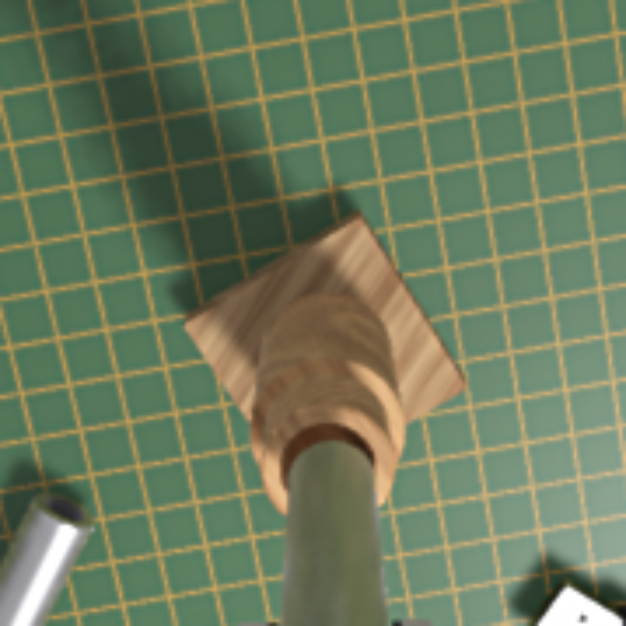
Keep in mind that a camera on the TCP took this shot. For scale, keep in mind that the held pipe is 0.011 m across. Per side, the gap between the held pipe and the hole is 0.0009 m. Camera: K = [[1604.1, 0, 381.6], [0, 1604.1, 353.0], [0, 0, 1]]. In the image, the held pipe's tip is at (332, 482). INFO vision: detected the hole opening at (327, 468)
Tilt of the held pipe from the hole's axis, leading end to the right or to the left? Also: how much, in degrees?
0°

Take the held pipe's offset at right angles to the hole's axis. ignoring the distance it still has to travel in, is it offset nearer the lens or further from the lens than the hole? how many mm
nearer the lens, 0.9 mm

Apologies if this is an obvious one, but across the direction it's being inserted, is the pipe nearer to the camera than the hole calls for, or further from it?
nearer

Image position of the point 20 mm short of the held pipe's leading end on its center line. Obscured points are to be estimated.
(333, 545)

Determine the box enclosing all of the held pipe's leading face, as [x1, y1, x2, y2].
[288, 441, 375, 523]

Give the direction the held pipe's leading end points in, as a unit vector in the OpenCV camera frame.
[-0.04, -0.28, 0.96]

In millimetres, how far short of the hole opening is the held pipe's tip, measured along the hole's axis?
7.5 mm

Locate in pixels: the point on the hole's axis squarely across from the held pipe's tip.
(328, 489)

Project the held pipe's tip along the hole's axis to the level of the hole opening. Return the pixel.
(331, 462)

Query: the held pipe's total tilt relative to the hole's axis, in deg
0
